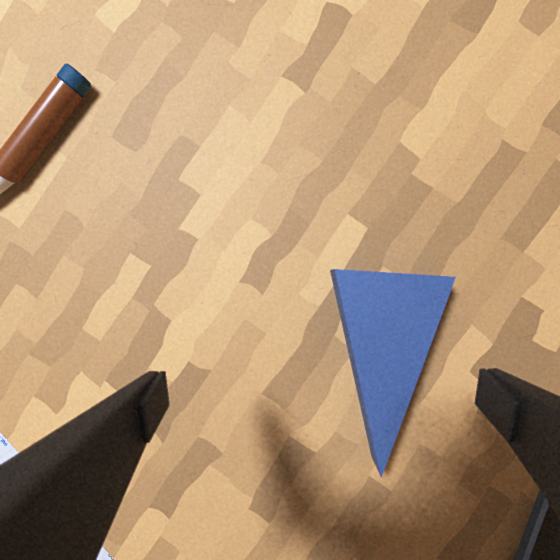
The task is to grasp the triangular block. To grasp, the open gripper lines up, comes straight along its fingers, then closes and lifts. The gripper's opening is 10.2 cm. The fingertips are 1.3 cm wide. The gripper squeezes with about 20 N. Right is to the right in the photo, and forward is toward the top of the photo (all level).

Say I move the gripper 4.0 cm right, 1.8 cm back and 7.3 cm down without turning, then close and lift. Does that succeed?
Yes.
